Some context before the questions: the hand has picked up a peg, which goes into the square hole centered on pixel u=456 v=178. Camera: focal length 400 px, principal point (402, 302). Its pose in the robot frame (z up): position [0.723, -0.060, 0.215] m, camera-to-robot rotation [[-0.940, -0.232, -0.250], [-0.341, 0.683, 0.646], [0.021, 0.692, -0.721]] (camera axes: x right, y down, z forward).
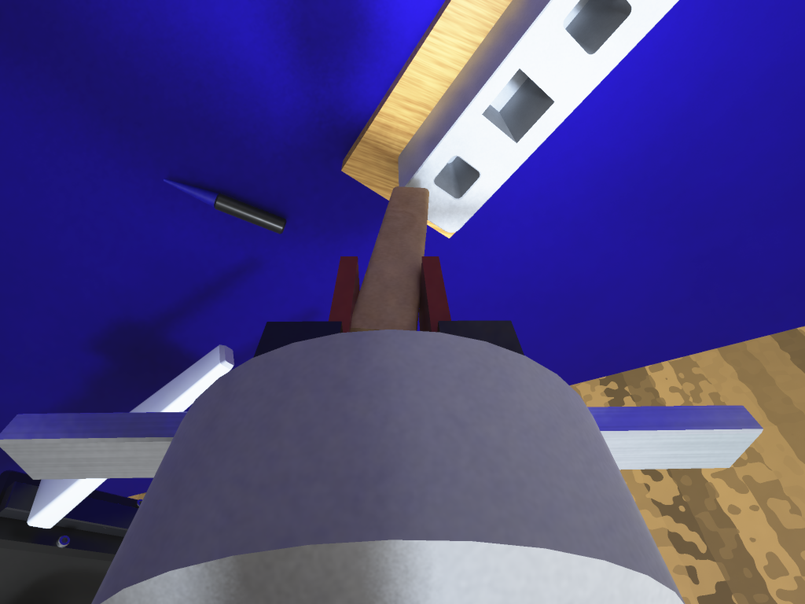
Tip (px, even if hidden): (410, 204)
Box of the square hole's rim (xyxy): [431, 154, 482, 201]
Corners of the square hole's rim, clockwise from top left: (455, 154), (482, 174), (458, 201), (431, 182)
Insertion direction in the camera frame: [-0.02, -0.69, 0.72]
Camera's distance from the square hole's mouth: 18.5 cm
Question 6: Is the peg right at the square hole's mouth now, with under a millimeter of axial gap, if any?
No
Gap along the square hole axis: 15.7 mm
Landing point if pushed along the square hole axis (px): (409, 185)
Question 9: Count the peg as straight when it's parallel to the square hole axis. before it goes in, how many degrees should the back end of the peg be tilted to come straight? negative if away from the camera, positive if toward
-11°
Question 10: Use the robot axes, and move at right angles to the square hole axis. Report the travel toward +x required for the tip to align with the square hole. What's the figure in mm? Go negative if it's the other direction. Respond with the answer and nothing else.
-18.6
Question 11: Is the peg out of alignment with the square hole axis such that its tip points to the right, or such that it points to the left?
Right
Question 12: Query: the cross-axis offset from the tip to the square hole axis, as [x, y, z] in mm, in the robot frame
[-18.6, -10.1, 0.0]
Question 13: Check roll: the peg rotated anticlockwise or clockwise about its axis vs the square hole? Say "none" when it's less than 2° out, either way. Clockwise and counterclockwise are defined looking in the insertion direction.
Anticlockwise
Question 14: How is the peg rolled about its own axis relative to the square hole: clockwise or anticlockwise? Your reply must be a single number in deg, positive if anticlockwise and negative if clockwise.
35
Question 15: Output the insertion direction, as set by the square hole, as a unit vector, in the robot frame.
[0.00, 0.00, -1.00]
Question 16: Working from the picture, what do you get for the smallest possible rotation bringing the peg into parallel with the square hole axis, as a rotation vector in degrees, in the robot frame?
[-7, -9, 0]
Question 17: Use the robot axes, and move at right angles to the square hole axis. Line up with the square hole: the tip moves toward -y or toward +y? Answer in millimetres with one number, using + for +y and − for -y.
-10.1
